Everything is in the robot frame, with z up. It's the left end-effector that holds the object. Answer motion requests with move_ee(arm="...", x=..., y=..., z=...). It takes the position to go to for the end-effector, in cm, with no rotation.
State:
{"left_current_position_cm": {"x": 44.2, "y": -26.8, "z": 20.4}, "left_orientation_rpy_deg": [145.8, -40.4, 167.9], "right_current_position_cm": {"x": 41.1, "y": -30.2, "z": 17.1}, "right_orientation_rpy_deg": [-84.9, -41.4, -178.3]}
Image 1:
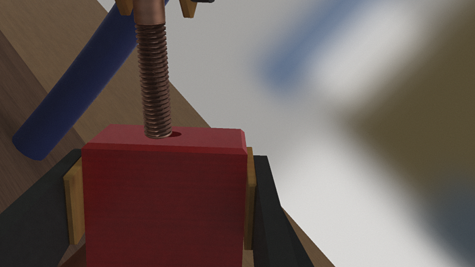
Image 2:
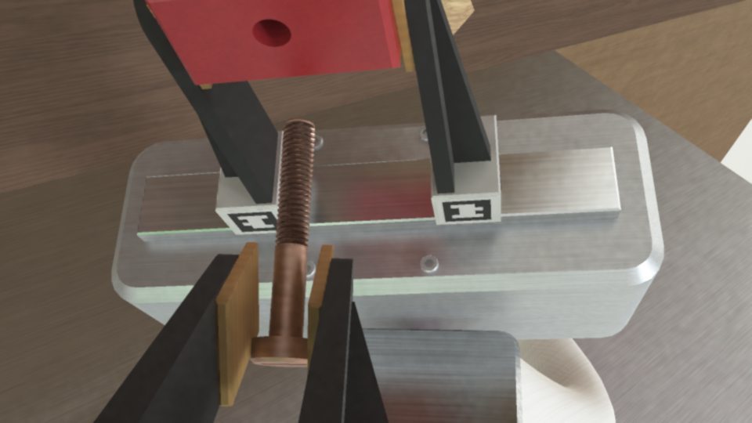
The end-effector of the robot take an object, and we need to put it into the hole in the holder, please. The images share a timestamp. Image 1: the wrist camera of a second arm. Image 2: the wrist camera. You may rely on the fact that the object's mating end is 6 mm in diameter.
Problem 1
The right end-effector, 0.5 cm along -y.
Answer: move_ee(arm="right", x=41.1, y=-30.7, z=17.1)

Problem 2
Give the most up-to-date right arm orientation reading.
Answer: [-84.9, -41.4, -178.3]
